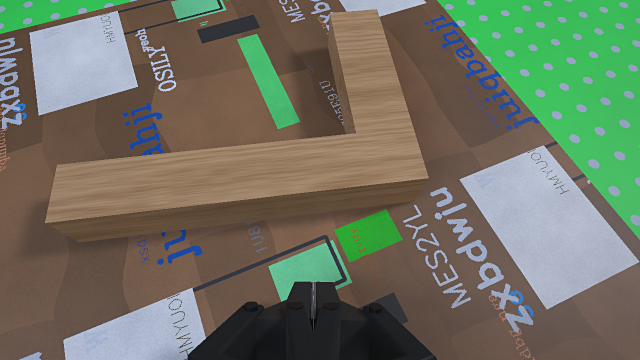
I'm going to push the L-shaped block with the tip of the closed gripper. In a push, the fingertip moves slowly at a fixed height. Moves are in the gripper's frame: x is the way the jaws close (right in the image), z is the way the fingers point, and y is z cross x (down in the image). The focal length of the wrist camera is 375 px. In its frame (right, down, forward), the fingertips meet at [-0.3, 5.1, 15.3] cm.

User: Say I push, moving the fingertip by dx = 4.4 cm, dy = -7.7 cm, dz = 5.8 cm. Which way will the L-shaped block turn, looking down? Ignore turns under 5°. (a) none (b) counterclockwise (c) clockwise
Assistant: b

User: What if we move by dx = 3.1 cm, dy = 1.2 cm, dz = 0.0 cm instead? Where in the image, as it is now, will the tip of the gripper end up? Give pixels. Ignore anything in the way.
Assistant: [388, 332]
